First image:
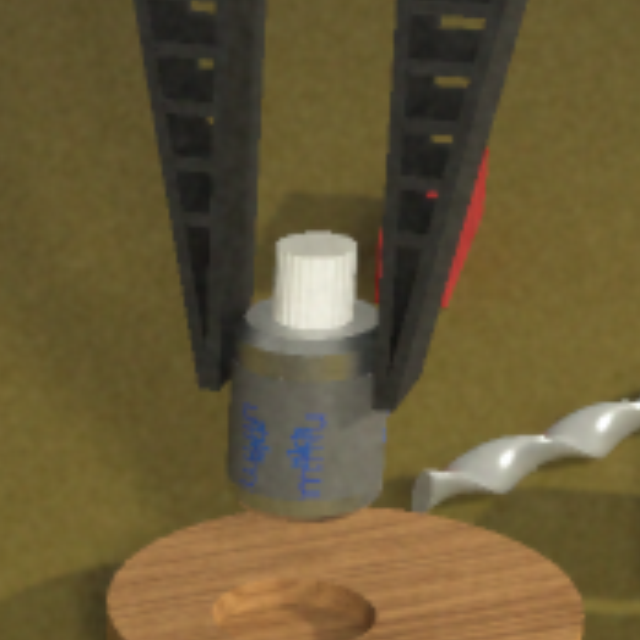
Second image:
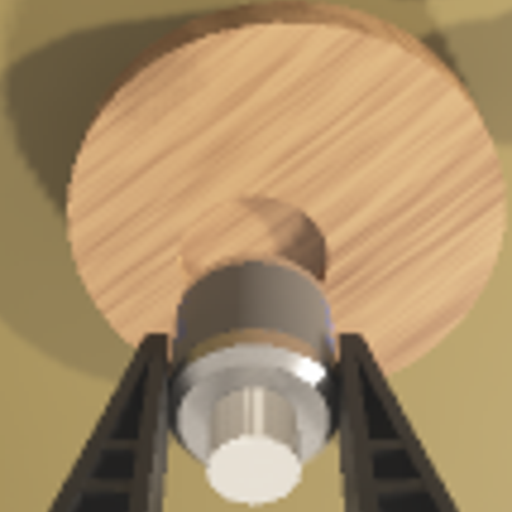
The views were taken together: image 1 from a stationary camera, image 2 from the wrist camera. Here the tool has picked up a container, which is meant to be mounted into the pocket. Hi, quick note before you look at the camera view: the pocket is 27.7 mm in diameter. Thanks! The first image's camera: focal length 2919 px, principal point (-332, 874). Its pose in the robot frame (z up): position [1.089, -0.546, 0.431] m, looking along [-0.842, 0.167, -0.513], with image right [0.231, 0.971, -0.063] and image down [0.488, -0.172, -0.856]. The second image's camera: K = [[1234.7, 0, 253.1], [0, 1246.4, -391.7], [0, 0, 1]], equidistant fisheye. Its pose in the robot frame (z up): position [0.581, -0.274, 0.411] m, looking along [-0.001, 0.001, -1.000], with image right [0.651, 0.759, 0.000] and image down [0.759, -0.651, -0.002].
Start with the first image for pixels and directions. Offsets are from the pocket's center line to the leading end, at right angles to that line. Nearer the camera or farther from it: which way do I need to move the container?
Nearer the camera.

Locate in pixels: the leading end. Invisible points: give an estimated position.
(302, 497)

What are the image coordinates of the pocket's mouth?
(293, 612)

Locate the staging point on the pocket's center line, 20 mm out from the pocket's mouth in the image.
(299, 506)

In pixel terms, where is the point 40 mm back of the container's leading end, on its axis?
(315, 269)

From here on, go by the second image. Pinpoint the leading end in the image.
(253, 311)

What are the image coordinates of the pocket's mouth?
(253, 260)

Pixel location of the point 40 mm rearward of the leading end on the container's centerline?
(253, 454)

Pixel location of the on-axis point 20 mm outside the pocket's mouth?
(253, 317)

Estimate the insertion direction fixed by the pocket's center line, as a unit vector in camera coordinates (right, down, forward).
[0.00, 0.00, 1.00]

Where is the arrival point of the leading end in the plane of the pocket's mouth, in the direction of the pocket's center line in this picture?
(253, 252)

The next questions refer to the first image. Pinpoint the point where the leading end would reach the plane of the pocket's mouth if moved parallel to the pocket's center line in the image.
(297, 608)
